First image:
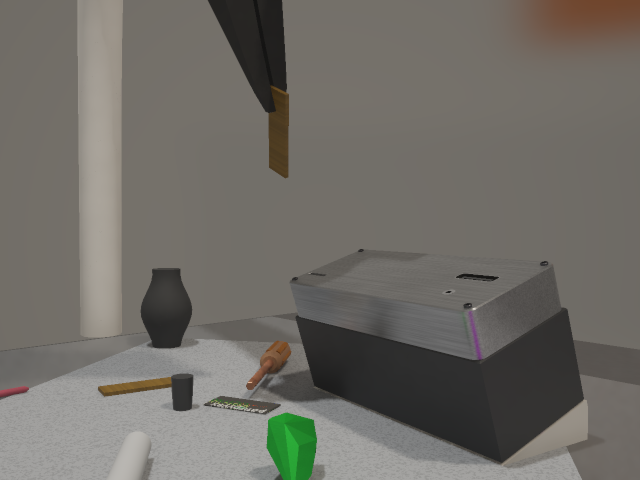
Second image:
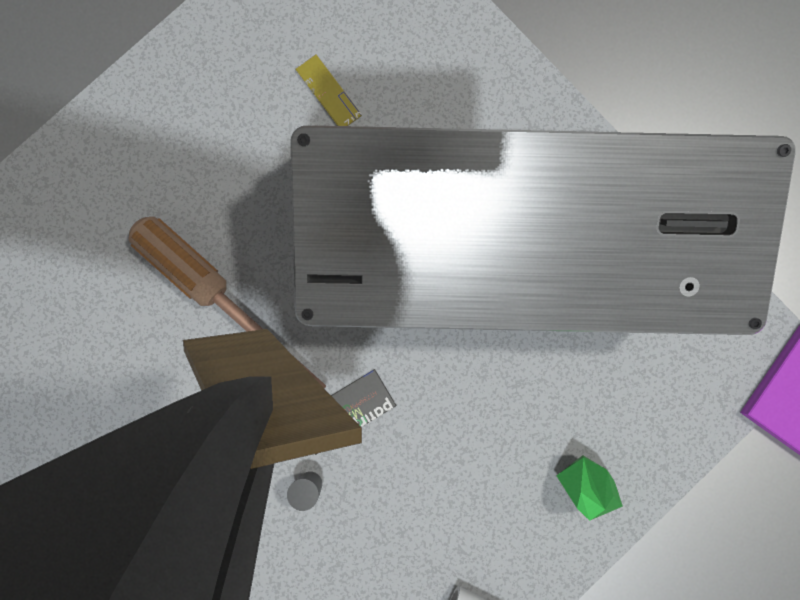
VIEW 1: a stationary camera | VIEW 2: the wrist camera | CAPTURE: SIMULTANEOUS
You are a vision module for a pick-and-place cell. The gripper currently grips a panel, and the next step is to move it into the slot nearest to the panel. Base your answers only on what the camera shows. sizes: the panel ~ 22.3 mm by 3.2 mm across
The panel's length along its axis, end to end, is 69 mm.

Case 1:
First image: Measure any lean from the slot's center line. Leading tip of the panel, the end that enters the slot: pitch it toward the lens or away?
Toward the lens
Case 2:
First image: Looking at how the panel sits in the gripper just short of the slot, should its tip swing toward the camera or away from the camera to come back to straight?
Its tip should swing 23.8° toward the camera.
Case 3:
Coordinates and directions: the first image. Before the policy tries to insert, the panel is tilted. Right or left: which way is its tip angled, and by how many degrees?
Left, 13.4 degrees
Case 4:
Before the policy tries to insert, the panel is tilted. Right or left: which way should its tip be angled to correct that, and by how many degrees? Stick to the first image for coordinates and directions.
Right, 13.4 degrees
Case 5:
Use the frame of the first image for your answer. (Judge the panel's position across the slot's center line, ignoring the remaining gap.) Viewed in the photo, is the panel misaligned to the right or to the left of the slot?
Left
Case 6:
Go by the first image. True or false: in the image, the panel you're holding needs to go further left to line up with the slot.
False
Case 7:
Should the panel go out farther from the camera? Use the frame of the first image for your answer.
No
